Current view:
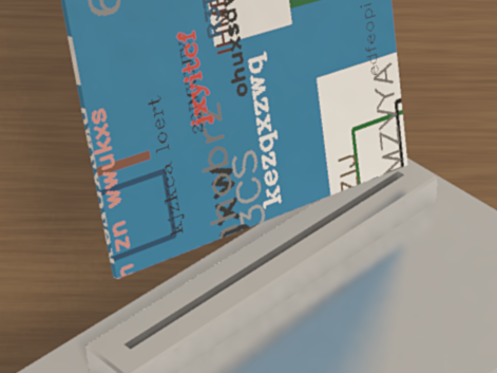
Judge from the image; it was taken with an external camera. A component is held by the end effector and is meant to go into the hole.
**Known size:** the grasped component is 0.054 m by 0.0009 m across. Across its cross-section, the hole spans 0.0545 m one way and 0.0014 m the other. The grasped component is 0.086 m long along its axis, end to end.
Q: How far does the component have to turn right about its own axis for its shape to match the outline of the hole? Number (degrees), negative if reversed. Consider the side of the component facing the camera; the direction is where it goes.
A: 1
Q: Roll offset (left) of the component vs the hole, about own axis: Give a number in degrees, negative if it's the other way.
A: 1
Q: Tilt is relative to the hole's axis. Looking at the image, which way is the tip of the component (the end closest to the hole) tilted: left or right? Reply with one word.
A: right
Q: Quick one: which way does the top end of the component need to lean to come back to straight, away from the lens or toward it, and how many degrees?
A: Toward the lens, 21°
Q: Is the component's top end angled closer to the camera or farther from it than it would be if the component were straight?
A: It's angled farther from the camera.
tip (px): (271, 217)
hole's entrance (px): (273, 254)
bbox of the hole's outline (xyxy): [129, 173, 400, 345]
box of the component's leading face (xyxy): [122, 167, 401, 276]
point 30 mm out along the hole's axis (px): (268, 77)
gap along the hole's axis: 7 mm
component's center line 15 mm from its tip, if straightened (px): (269, 130)
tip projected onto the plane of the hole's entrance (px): (272, 254)
